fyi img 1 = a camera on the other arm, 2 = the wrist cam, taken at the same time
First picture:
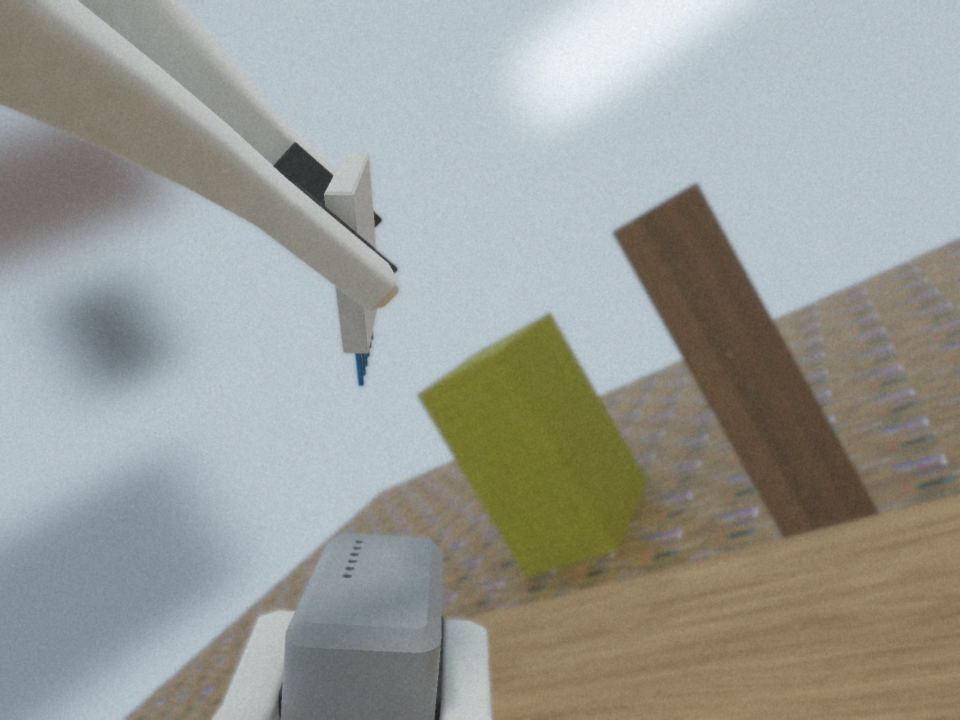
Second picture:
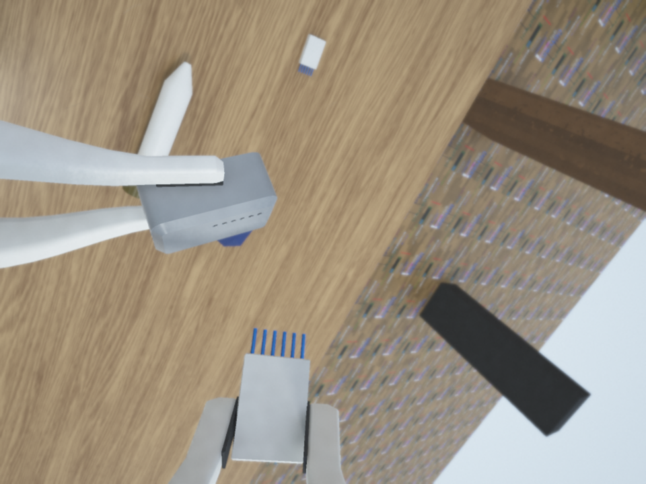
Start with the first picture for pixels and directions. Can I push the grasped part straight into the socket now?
Not yet. Tilt the grasped part's rear end 7.5 degrees to the right and 26.8 degrees away from the viewer, pivoting on its tip. Then push it straight in.
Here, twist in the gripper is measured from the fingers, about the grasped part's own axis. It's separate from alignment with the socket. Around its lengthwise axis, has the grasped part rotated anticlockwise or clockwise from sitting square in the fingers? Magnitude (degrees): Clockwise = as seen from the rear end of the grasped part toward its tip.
Clockwise, 12.3 degrees
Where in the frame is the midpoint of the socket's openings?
(353, 557)
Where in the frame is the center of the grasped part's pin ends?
(366, 360)
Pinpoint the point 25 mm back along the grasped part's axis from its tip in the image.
(351, 207)
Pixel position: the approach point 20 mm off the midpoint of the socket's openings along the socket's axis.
(361, 437)
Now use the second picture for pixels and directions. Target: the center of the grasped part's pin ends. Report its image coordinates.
(279, 331)
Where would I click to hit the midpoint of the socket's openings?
(237, 219)
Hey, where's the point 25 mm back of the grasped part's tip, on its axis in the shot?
(269, 437)
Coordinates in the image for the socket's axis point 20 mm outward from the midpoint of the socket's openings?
(262, 287)
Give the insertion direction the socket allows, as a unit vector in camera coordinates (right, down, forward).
[-0.37, -0.90, 0.21]
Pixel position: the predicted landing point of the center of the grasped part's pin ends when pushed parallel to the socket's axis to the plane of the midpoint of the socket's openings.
(238, 219)
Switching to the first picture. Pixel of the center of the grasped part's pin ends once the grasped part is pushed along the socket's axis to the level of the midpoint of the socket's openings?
(353, 556)
